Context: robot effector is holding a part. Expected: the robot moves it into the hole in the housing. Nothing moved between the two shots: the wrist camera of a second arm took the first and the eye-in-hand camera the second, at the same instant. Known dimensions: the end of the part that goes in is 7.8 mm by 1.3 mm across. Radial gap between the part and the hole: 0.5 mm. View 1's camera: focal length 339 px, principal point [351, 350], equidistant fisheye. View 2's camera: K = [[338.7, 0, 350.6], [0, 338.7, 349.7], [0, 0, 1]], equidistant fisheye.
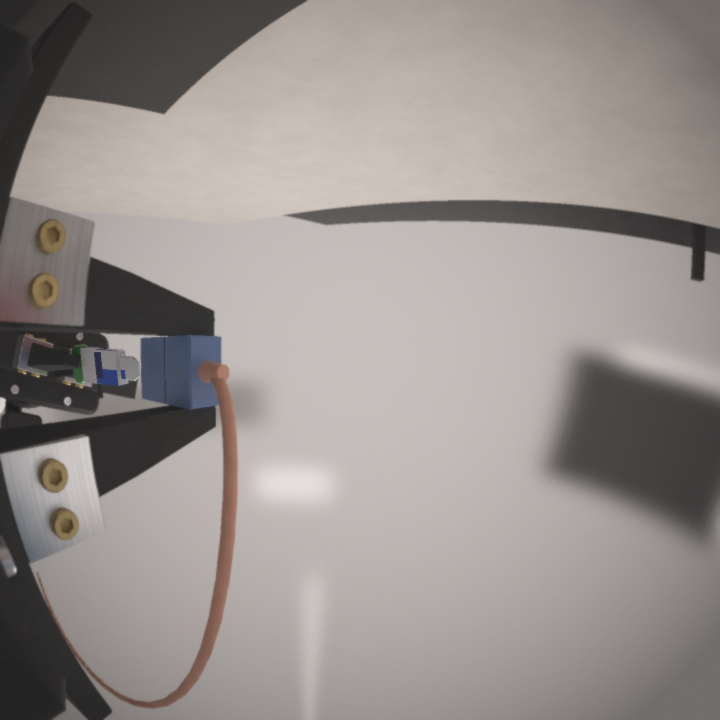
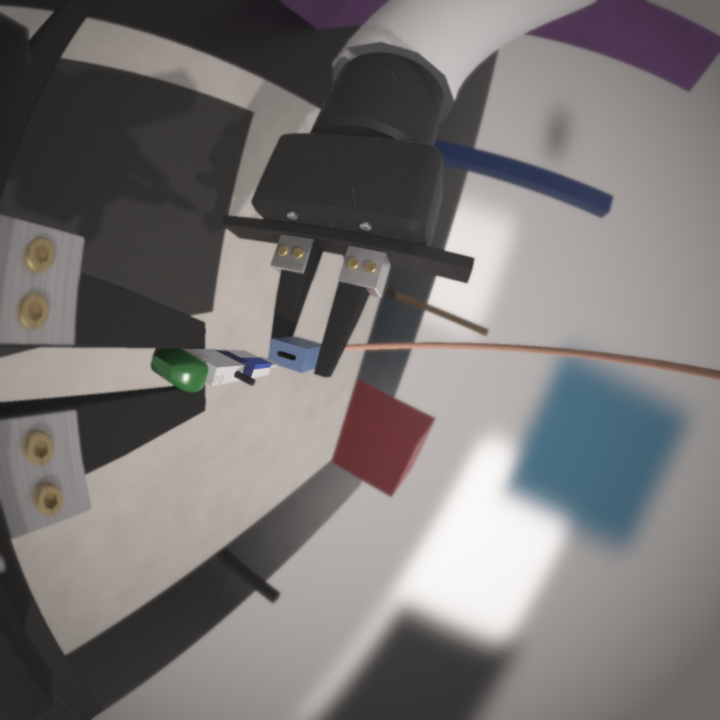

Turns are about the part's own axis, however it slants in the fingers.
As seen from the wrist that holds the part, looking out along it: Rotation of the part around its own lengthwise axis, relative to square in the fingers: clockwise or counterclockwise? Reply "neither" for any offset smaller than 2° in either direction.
clockwise

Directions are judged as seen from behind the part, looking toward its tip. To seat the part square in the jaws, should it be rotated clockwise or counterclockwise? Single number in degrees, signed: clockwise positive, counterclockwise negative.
-20.7

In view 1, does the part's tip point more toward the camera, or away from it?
toward
